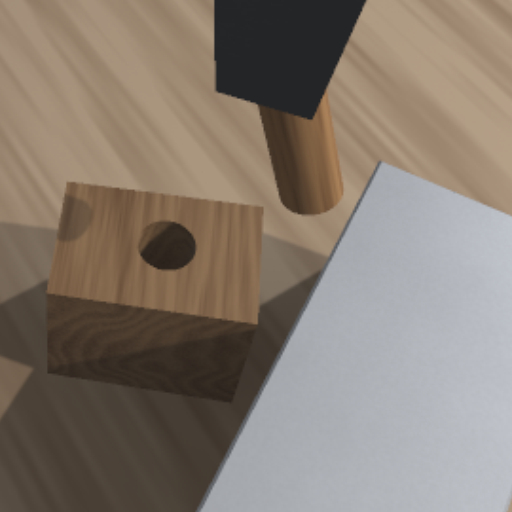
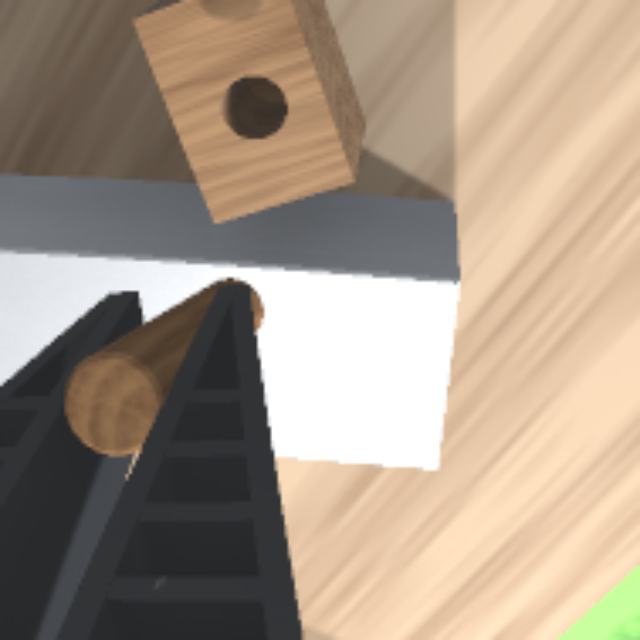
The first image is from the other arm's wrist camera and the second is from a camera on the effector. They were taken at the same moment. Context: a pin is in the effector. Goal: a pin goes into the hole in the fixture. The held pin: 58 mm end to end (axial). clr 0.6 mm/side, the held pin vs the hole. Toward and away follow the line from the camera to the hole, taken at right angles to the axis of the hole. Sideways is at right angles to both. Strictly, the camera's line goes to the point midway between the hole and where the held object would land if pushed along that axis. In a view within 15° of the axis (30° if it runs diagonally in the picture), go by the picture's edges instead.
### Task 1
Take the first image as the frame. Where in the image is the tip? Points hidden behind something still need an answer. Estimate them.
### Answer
[311, 193]
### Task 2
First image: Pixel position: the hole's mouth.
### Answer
[166, 245]
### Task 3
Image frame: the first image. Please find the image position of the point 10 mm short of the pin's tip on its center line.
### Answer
[302, 150]
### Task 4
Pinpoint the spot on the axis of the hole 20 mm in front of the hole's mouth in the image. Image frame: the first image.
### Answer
[176, 184]
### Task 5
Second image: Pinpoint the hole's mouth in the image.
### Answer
[254, 107]
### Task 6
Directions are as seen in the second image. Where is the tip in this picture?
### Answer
[231, 311]
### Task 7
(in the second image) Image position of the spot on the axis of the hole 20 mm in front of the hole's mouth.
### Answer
[233, 145]
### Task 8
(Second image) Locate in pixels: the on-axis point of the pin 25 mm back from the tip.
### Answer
[192, 341]
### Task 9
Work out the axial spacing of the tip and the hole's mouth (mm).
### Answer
31
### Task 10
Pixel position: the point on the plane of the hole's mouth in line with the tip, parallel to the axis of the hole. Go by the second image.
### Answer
[262, 228]
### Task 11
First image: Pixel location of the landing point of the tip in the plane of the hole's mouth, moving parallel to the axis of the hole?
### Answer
[278, 290]
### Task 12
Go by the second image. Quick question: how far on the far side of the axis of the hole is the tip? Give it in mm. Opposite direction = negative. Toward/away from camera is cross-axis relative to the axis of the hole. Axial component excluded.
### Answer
19
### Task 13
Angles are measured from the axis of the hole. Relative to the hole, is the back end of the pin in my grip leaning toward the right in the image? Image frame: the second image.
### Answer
No
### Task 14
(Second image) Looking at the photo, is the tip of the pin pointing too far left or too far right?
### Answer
It's pointing too far right.
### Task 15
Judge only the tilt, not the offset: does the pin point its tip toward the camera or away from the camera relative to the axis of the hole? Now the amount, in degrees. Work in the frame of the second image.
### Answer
16.9° away
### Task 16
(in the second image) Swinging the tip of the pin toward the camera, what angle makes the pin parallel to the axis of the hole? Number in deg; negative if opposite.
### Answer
16.9
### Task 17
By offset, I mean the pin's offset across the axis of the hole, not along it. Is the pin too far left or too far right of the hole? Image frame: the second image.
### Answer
right
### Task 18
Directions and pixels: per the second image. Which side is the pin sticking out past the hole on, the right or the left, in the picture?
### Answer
right
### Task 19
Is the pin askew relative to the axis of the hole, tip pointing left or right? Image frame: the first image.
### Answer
Right
